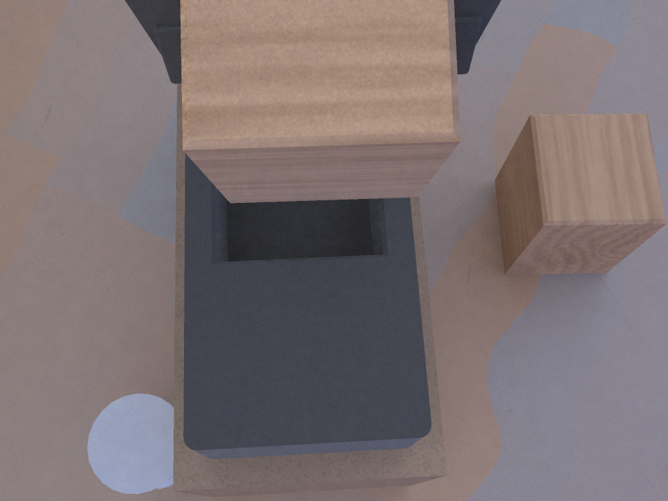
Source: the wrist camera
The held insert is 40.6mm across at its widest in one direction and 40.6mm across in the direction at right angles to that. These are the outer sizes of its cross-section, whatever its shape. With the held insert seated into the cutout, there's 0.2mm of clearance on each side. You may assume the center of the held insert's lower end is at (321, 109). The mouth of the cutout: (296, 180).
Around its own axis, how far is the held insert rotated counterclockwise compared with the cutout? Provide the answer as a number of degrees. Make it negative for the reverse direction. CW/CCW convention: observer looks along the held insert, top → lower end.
-1
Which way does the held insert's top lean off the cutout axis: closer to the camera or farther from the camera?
closer
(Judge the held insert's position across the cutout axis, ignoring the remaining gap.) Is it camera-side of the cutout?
No.
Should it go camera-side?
Yes.
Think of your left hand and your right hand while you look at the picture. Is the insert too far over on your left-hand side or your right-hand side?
It's too far over on the right-hand side.
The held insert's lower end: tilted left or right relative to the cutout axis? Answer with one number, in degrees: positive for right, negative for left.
1
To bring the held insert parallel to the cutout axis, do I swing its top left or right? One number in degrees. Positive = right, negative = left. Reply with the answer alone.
1
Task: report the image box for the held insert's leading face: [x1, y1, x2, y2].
[232, 22, 411, 198]
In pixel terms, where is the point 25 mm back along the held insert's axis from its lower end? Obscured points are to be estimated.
(319, 74)
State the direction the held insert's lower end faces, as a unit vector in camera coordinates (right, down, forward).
[-0.01, 0.08, 1.00]
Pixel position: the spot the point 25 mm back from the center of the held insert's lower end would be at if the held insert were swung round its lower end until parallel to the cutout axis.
(322, 44)
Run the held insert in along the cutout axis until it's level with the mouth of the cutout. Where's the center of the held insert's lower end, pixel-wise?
(320, 163)
